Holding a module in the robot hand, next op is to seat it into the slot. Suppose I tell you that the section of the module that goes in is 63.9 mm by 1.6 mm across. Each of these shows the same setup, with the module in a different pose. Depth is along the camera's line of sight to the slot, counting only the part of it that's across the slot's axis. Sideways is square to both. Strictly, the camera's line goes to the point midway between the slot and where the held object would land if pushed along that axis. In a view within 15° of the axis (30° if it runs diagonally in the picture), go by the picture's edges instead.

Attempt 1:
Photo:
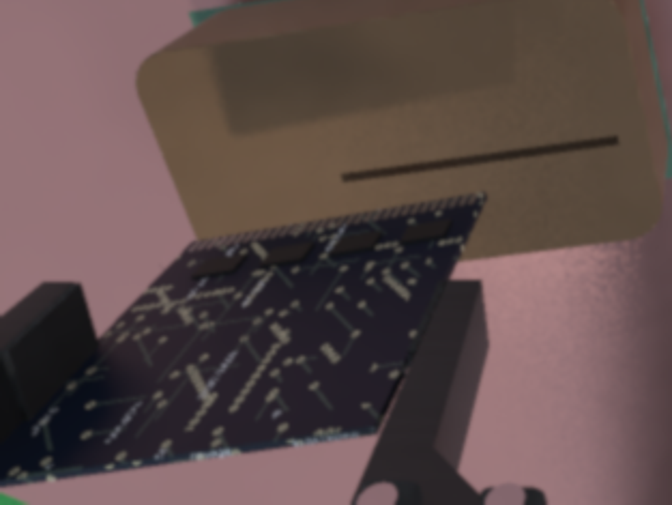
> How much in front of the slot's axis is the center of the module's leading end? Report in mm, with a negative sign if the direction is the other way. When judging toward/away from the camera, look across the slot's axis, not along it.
-15
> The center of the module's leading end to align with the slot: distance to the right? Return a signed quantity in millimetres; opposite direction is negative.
+19

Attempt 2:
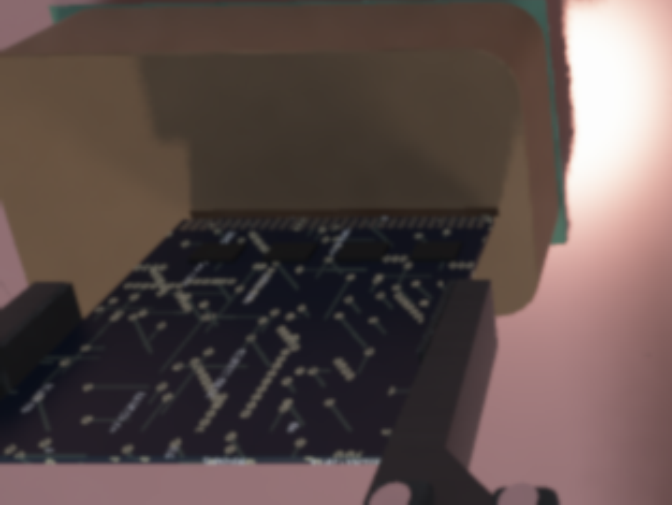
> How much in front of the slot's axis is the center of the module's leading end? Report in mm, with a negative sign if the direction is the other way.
0
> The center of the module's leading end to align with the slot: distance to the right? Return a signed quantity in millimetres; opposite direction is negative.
0

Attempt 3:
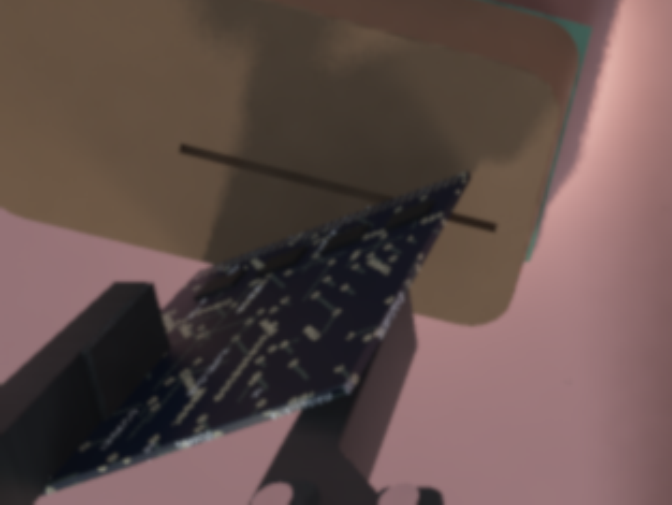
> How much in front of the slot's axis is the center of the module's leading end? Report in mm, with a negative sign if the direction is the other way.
-8

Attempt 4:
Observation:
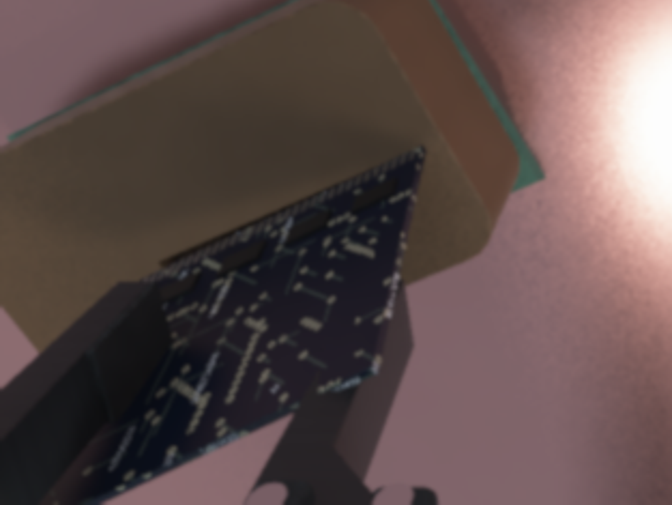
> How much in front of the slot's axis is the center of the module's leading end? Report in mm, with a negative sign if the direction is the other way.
+3
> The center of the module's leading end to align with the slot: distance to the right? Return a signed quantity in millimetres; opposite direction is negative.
0

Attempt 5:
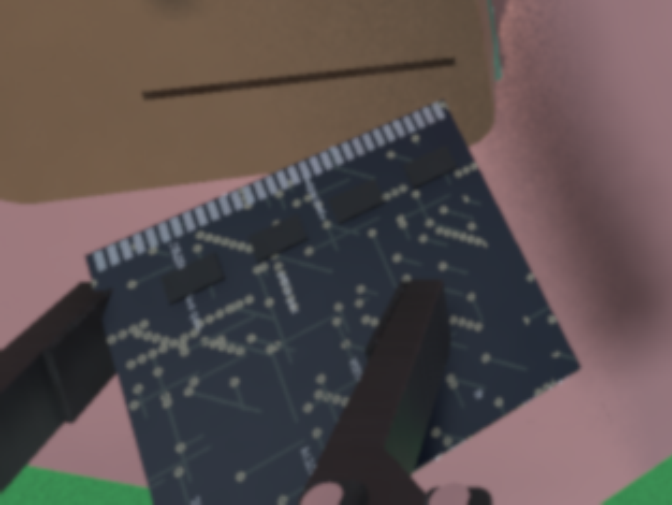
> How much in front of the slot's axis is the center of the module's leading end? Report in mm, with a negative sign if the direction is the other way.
+3
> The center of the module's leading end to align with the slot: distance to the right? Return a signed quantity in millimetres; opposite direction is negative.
-1

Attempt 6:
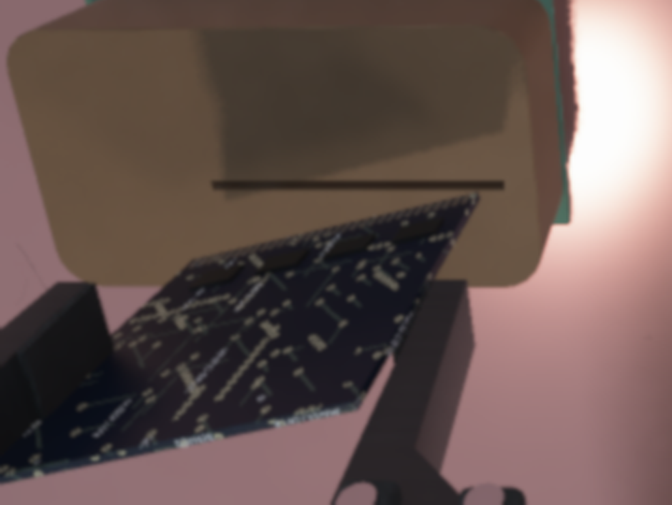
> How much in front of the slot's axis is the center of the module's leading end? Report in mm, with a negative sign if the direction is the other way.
-3
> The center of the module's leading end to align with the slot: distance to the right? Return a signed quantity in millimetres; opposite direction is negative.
-2
